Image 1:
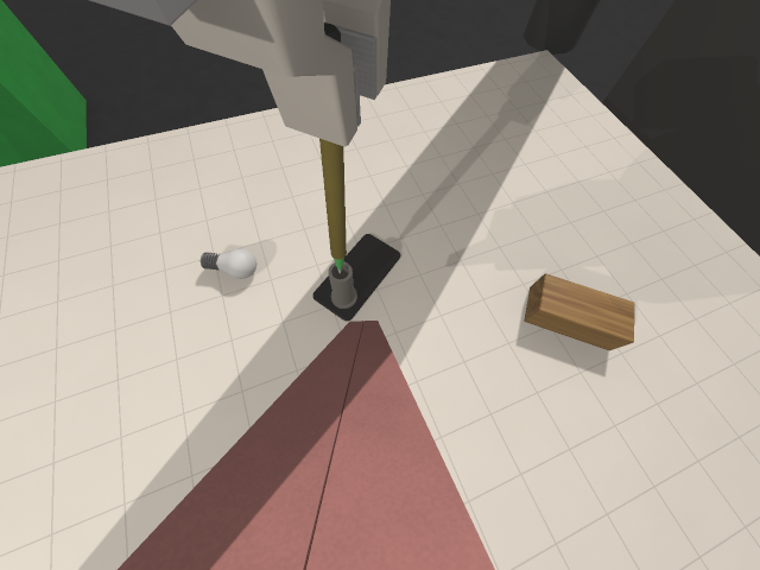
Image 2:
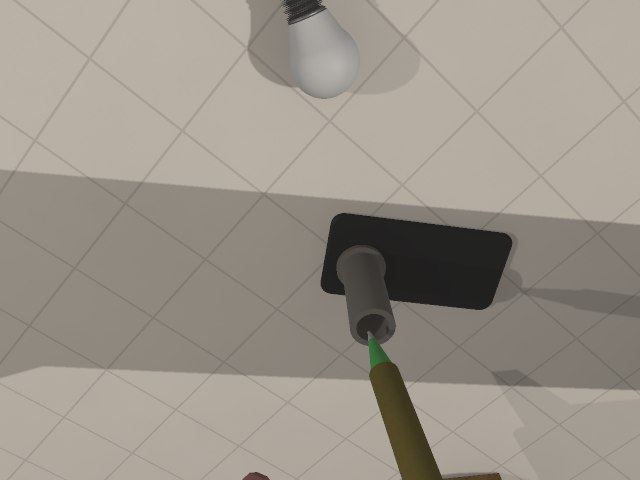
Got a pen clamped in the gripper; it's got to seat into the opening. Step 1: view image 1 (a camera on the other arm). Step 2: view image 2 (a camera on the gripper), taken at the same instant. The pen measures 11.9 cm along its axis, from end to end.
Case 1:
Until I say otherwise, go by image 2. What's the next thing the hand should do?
Tilt the pen's rear end 6 degrees to the left, pivoting on its leading end. Shift the pen 1.4 mm to the right. Then push it straight in.
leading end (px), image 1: (339,272)
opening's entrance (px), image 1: (340,271)
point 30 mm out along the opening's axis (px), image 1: (335,244)
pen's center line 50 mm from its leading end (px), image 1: (336,212)
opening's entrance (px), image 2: (372,327)
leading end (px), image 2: (368,331)
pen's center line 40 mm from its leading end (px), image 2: (404,430)
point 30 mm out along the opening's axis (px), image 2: (386,397)
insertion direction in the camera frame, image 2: [-0.03, -0.45, 0.89]
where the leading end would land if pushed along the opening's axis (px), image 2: (368,329)
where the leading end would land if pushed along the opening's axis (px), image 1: (340,273)
